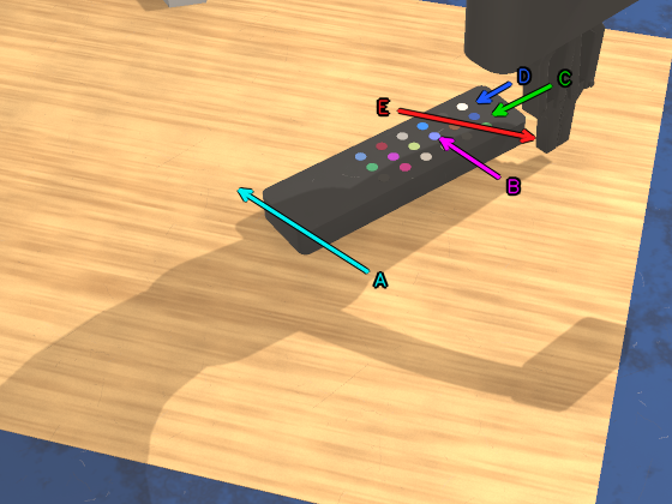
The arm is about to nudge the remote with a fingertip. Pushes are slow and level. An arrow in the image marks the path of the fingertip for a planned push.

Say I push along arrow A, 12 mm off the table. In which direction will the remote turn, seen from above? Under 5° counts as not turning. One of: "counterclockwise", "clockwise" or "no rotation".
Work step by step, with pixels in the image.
The push goes from (367, 271) to (240, 190).
In the image, it goes mostly left.
The center of mass is at (398, 165).
The push's line passes below the center of mass.
Pushing left, below the center of mass, turns it clockwise.
Answer: clockwise
